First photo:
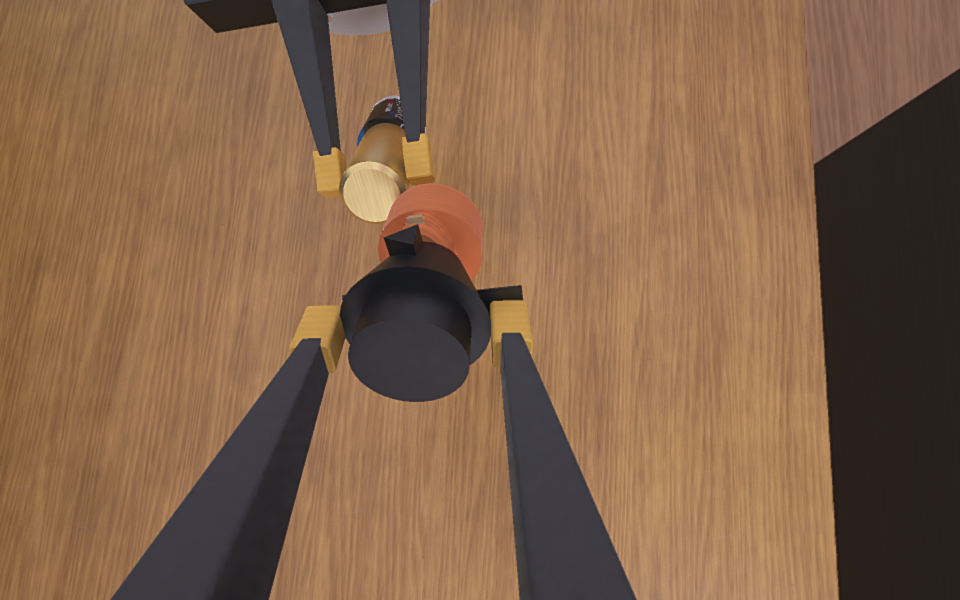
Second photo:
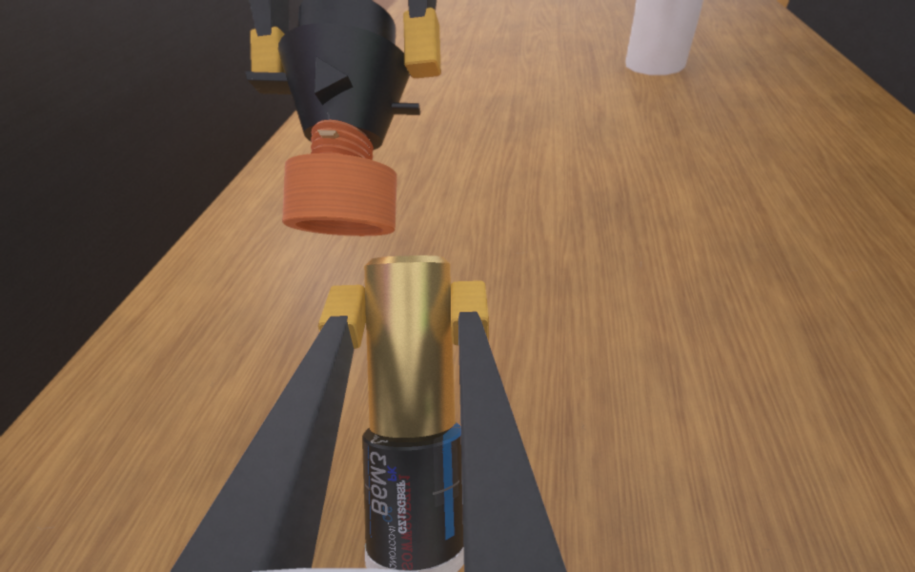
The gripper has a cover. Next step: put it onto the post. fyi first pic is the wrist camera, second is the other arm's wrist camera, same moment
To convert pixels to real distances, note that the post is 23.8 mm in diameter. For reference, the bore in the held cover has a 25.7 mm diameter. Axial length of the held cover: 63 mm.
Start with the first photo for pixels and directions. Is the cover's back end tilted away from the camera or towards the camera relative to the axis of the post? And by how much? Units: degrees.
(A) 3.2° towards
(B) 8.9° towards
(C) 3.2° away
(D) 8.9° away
C
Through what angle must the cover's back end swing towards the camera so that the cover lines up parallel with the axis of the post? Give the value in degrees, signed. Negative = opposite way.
3.2
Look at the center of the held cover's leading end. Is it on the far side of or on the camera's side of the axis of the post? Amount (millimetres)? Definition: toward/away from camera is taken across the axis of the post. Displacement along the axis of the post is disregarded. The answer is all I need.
0.2 mm to the far side
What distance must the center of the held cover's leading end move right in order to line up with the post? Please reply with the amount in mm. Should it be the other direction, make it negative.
-23.5
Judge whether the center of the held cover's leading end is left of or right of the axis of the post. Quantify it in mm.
23.5 mm right
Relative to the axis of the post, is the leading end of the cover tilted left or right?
right
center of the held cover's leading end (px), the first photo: (435, 227)
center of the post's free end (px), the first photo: (372, 196)
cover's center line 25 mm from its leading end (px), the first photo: (427, 270)
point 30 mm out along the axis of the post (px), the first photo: (356, 238)
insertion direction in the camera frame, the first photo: [-0.03, -0.61, 0.79]
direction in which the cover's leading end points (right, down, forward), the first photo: [0.03, -0.64, 0.77]
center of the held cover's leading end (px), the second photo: (340, 228)
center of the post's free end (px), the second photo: (407, 258)
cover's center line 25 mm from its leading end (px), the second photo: (343, 146)
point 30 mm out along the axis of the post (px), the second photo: (404, 151)
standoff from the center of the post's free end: 10.6 mm
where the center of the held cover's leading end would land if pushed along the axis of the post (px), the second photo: (341, 263)
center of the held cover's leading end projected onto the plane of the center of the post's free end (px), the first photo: (436, 213)
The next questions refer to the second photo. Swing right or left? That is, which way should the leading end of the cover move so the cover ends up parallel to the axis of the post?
right
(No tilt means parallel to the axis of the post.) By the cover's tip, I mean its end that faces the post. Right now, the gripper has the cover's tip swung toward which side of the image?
Left
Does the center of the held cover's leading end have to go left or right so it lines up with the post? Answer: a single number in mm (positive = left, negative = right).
-18.8
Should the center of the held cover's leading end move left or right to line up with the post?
right
